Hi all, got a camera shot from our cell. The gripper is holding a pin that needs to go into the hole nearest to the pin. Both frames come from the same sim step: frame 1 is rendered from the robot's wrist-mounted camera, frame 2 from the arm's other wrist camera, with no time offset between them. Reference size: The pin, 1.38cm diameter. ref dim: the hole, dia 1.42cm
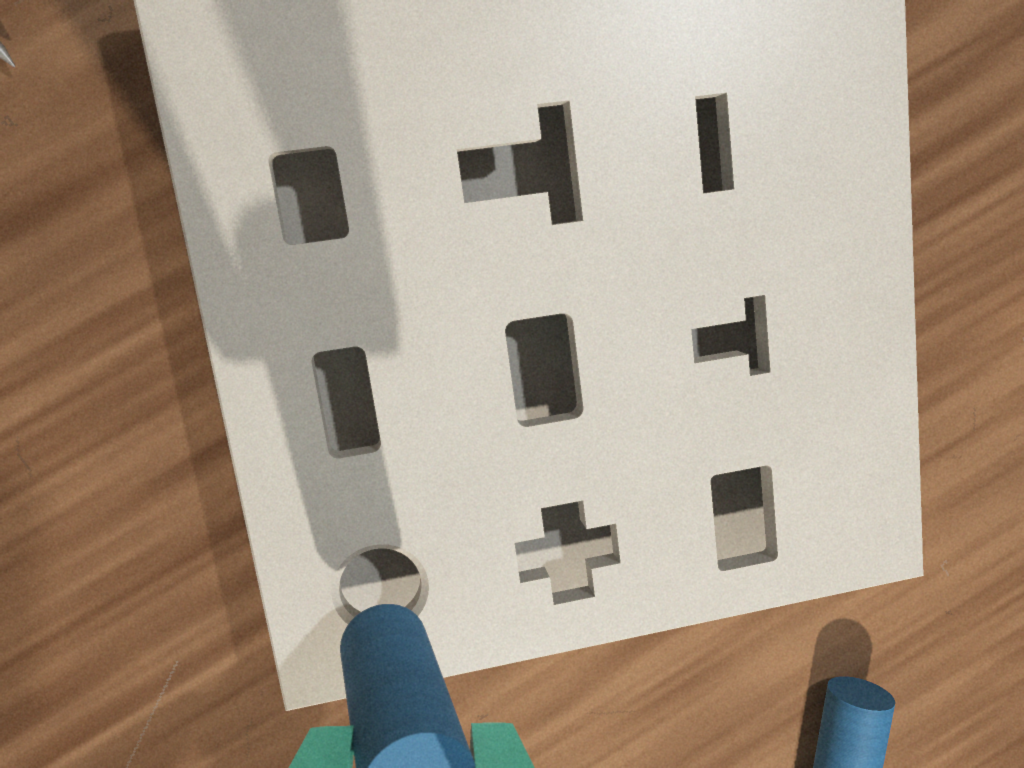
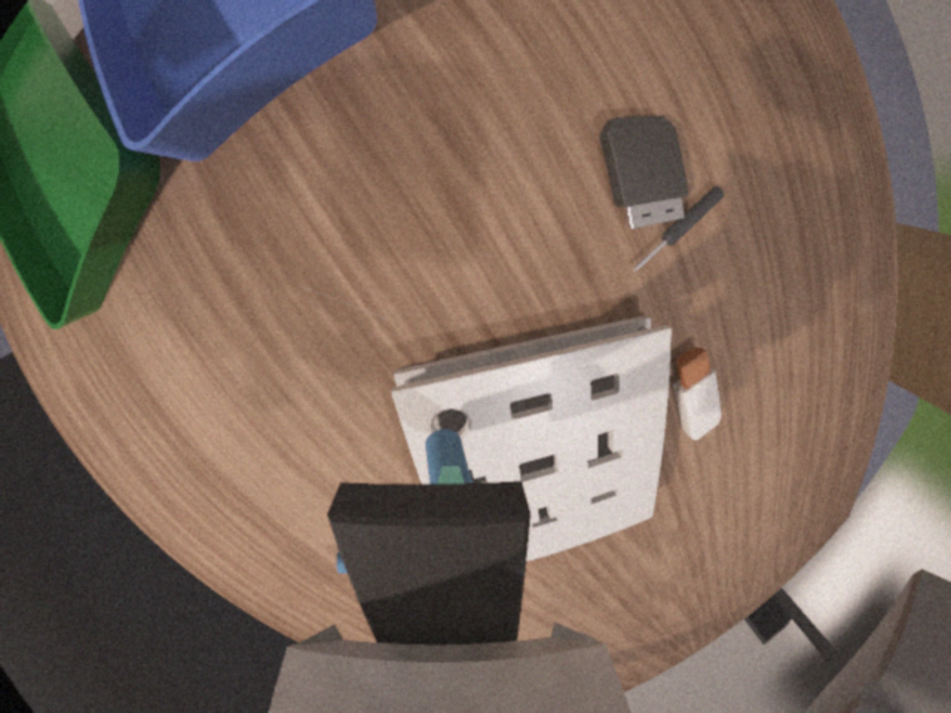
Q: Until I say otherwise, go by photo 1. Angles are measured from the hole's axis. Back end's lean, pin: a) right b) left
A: a
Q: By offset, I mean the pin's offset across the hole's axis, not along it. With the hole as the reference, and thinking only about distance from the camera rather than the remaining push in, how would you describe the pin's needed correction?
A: Closer to the camera
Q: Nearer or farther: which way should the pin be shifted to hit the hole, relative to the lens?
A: Nearer
